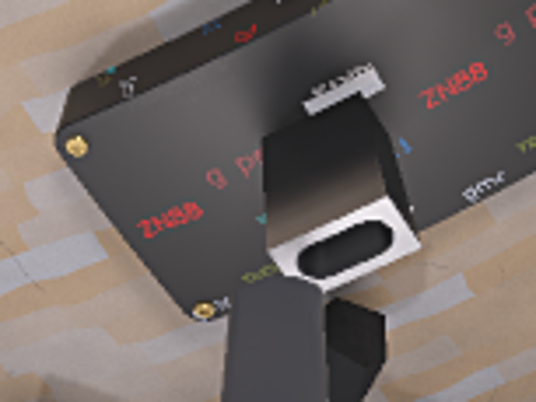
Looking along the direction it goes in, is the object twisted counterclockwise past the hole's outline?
No.
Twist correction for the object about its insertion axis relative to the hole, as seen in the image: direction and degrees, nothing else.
counterclockwise 19°
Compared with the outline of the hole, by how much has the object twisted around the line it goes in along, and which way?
Clockwise, 19°.
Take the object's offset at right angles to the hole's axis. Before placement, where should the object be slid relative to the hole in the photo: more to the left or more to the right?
It should be slid more to the right.
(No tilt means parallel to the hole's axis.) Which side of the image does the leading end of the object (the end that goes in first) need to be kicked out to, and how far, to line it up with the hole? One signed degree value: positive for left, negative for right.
2°
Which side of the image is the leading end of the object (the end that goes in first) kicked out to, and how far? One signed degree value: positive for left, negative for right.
-2°
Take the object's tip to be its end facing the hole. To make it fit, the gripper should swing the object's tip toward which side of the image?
Left
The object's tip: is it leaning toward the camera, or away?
away
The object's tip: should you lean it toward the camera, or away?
toward
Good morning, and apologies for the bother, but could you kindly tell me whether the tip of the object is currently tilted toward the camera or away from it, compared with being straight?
Away
